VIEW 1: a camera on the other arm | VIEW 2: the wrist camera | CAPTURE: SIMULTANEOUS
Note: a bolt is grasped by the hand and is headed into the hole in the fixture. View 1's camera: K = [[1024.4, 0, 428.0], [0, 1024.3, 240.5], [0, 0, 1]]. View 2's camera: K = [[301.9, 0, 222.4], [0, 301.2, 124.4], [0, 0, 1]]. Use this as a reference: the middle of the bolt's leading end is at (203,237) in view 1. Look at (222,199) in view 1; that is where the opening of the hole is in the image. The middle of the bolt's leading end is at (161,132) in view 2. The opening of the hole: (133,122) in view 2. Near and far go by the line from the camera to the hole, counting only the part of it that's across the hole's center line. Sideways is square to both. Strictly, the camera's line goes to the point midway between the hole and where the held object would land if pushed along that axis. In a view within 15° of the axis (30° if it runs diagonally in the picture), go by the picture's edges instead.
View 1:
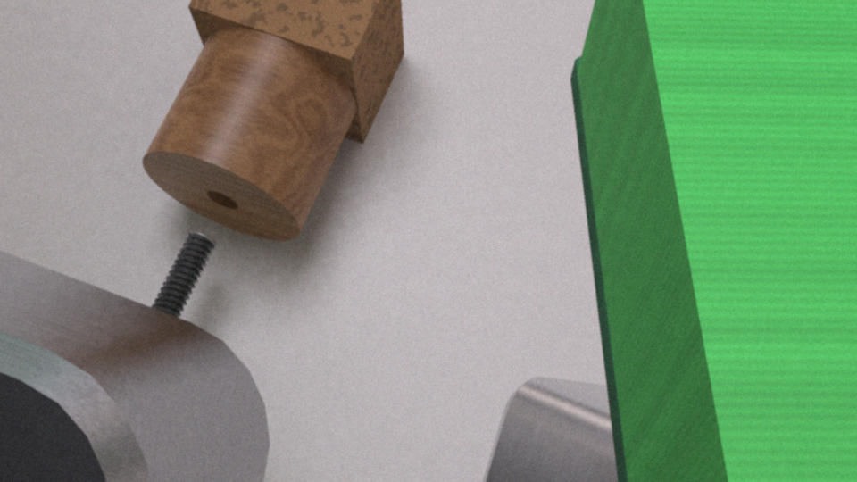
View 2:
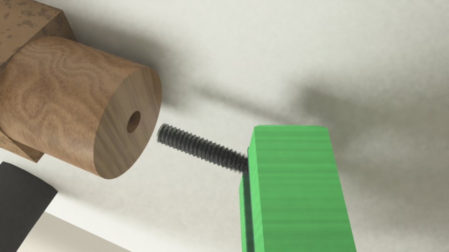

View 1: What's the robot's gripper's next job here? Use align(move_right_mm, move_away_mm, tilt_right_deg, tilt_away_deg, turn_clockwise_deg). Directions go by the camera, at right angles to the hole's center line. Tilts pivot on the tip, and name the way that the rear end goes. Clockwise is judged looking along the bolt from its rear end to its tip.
align(0.0, 0.0, 0, 0, 0)
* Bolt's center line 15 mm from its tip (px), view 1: (168,305)
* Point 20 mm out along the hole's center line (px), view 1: (177,288)
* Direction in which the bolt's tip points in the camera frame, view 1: [0.36, -0.86, 0.35]
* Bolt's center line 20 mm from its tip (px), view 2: (226,157)
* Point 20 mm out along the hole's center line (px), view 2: (197,146)
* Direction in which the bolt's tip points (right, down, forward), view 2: [-0.93, -0.34, 0.16]
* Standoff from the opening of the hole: 8.7 mm
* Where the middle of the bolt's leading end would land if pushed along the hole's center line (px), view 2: (134,122)
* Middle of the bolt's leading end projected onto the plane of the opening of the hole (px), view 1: (222,199)
